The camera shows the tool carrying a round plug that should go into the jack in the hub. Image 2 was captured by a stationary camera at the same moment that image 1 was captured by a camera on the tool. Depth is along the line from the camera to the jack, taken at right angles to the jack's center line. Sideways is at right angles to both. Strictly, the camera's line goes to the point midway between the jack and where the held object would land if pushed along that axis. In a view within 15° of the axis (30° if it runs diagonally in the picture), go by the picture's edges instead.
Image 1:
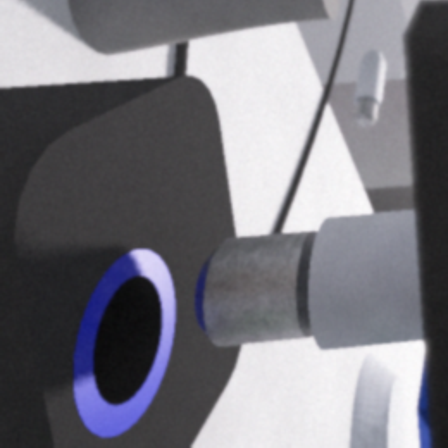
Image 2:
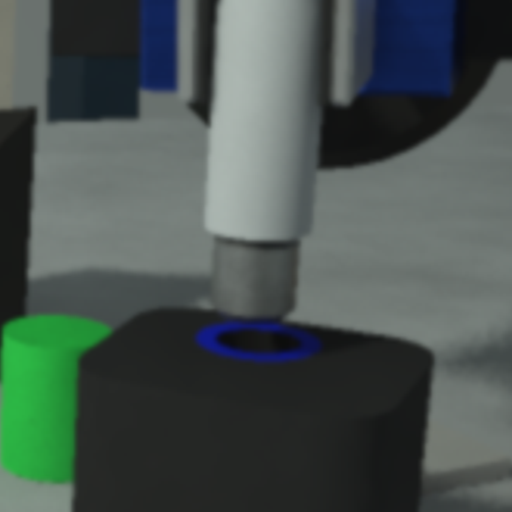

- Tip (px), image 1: [212, 291]
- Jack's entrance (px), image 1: [130, 337]
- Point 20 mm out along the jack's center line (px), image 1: [312, 320]
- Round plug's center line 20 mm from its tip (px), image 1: [376, 276]
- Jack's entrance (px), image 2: [258, 341]
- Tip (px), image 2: [251, 316]
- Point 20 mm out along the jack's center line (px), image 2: [266, 216]
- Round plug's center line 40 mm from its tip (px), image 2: [269, 54]
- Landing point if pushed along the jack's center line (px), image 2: [249, 354]
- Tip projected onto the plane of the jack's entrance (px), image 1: [161, 296]
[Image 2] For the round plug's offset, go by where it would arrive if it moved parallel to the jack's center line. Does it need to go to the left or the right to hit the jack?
right
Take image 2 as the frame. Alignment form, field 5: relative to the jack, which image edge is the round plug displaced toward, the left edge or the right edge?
Left edge
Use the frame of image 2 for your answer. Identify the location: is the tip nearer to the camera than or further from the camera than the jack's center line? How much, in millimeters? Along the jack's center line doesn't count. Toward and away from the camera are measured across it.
Nearer, 6.8 mm
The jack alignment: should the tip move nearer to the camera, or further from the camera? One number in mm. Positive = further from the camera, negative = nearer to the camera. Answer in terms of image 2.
6.8
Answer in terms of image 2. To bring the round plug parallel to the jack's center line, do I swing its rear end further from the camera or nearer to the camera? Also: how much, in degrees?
0°
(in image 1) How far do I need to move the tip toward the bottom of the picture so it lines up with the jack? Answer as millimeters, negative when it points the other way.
4.2
